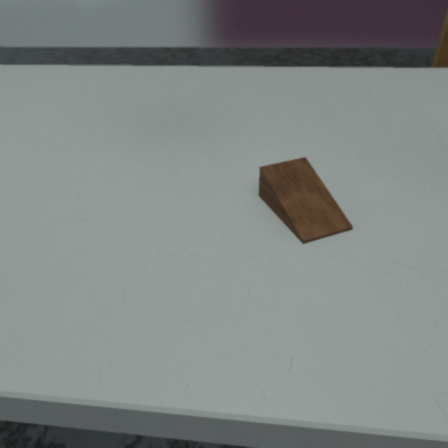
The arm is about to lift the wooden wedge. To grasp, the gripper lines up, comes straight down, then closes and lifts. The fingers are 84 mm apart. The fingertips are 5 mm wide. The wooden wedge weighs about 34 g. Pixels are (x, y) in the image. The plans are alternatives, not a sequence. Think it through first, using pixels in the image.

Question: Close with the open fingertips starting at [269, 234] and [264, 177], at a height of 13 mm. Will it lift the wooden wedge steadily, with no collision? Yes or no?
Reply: Way in: clear.
The fingers overlap it by 17 mm from their tips.
They meet a corner or a slope.
That's too steep for friction to hold.
Answer: No

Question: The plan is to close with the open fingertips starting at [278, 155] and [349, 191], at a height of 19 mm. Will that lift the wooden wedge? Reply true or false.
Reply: Way in: clear.
The fingers overlap it by 10 mm from their tips.
They meet a corner or a slope.
That's too steep for friction to hold.
Answer: false
